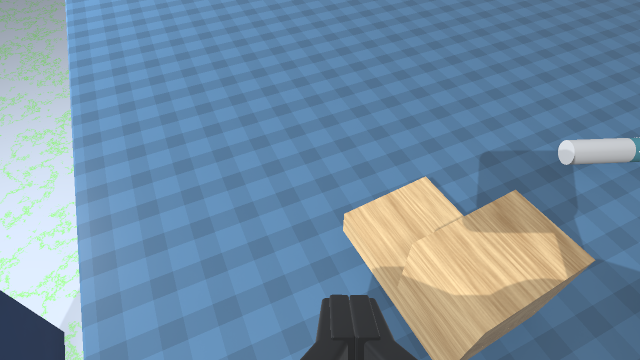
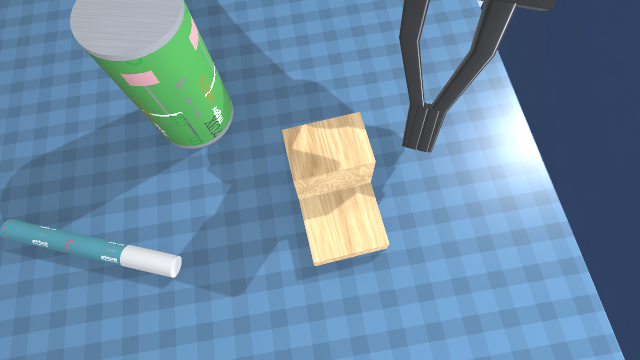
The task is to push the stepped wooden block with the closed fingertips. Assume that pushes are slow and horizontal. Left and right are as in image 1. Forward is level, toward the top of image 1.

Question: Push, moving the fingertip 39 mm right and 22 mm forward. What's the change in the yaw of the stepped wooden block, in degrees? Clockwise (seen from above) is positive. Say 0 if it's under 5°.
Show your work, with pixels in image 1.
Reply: The push goes from (348, 317) to (439, 265).
In image 1, it goes mostly right.
The center of mass is at (457, 268). Projected to the push's height, it's at (470, 246).
The push's line passes through the center of mass.
Pushing right, through the center of mass, slides it with almost no turn.
Answer: 0

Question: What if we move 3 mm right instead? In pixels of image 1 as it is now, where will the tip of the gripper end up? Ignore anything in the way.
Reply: (357, 317)

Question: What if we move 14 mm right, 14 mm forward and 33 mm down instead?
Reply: (373, 313)
